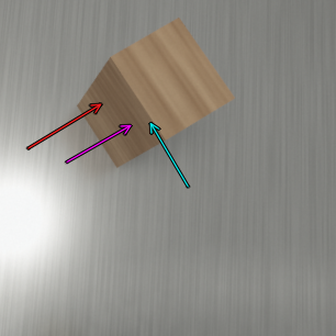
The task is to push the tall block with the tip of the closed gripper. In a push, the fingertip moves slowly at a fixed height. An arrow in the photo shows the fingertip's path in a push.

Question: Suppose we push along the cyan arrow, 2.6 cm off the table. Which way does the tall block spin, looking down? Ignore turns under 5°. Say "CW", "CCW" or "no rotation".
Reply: no rotation
